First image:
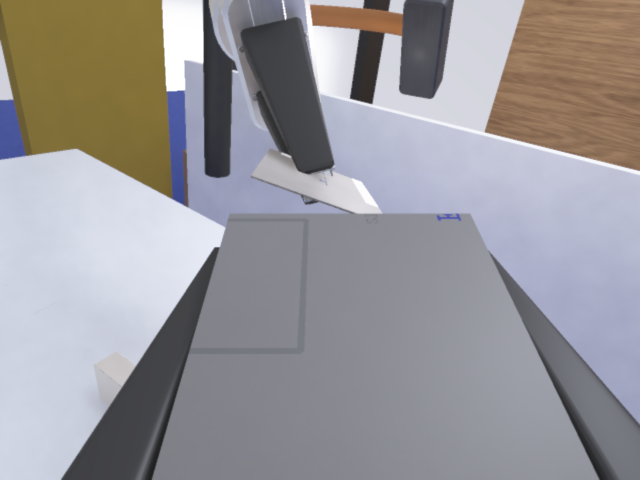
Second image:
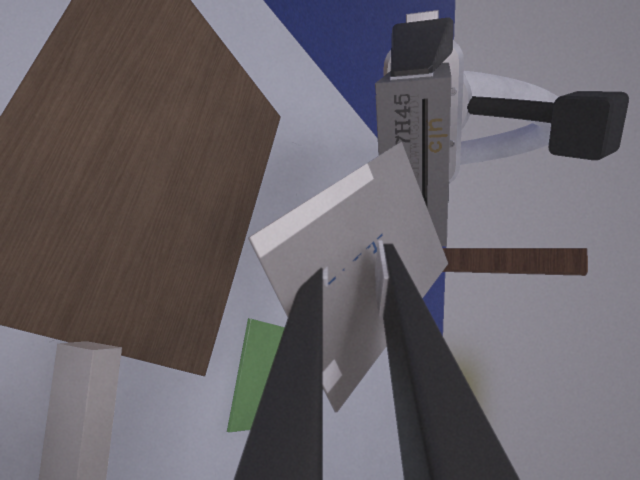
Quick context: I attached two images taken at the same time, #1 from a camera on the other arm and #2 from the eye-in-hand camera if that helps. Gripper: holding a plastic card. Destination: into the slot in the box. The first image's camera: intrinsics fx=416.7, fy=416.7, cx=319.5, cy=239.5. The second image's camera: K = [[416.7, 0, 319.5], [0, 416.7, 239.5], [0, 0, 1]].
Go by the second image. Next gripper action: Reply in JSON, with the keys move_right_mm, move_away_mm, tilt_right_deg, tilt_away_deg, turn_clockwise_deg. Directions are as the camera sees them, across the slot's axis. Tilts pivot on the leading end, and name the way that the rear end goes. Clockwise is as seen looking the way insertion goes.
{"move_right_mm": -1.9, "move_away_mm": -10.4, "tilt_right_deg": 20, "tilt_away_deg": -4, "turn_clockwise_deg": 21}

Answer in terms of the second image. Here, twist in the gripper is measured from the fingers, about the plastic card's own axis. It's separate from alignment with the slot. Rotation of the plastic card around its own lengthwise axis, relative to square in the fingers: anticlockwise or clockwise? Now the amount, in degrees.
Anticlockwise, 29 deg
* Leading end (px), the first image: (322, 201)
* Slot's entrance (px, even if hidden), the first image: (354, 238)
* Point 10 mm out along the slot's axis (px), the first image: (353, 220)
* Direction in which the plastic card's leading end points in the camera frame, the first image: [0.03, 0.32, -0.95]
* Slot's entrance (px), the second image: (424, 165)
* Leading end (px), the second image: (424, 204)
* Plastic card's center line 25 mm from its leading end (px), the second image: (397, 231)
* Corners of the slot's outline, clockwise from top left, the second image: (421, 98), (428, 98), (427, 223), (422, 223)
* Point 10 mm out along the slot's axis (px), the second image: (424, 172)
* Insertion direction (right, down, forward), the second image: [0.25, -0.44, 0.86]
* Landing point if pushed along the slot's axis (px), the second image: (426, 188)
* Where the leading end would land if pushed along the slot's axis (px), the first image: (322, 236)
